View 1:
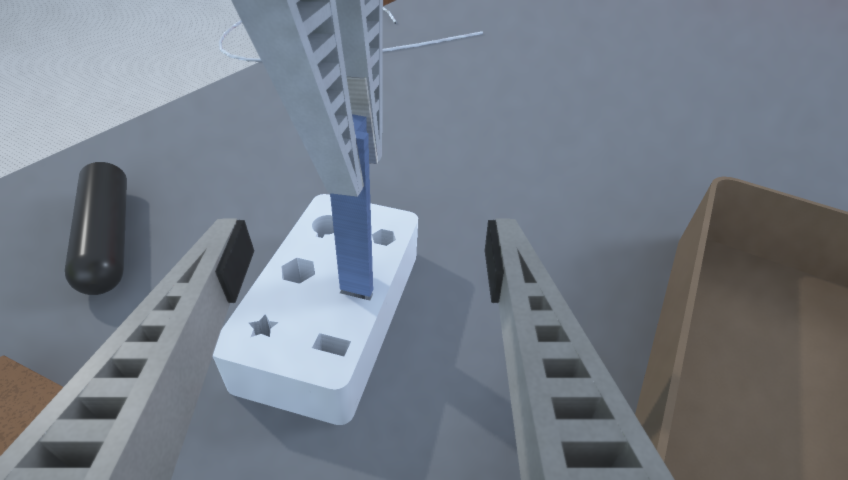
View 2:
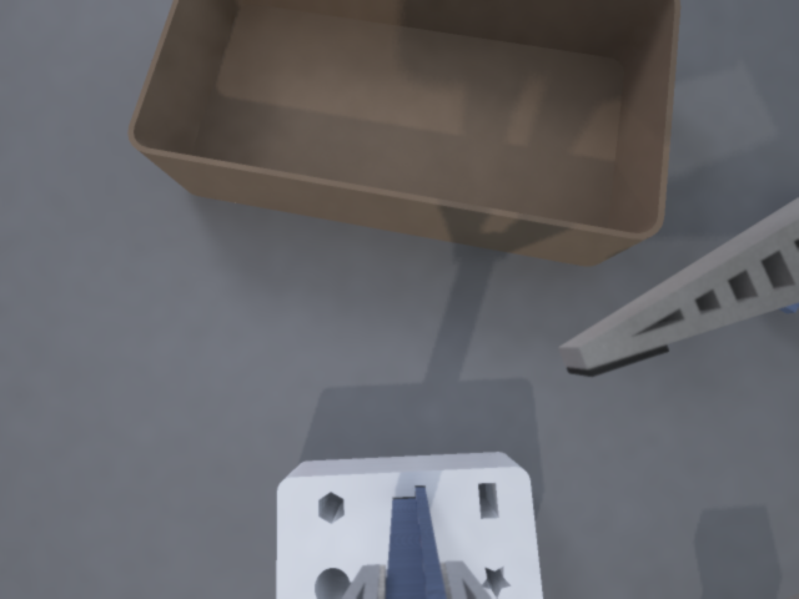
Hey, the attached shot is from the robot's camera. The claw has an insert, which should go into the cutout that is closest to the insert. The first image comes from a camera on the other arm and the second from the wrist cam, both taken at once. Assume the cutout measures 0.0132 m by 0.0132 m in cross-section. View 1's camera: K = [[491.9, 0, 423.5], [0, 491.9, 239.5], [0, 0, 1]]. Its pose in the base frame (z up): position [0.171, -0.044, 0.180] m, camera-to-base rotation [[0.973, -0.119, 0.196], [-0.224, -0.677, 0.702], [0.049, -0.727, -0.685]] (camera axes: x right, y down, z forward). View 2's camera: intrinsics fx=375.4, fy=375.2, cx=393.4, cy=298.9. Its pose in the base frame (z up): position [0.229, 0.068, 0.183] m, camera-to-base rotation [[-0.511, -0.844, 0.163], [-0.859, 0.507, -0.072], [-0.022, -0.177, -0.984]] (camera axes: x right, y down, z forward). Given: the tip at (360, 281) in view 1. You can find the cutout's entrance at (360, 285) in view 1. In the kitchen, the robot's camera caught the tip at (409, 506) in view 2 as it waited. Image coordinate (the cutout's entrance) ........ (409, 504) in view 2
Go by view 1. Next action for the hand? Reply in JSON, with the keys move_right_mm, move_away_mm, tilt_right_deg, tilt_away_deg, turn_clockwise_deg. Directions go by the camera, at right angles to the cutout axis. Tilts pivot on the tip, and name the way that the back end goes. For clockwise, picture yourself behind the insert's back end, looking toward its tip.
{"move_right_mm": -0.1, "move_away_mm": 0.0, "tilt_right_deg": 0, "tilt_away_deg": 0, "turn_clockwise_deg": 0}
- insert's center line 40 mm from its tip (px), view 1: (356, 206)
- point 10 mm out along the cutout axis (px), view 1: (359, 268)
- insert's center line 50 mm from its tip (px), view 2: (413, 578)
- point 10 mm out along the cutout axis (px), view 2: (410, 514)
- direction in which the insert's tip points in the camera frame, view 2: [0.02, 0.18, 0.98]
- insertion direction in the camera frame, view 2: [0.02, 0.18, 0.98]
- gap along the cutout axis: 2.1 mm
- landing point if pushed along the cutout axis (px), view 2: (409, 504)
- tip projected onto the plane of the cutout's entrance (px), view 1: (360, 285)
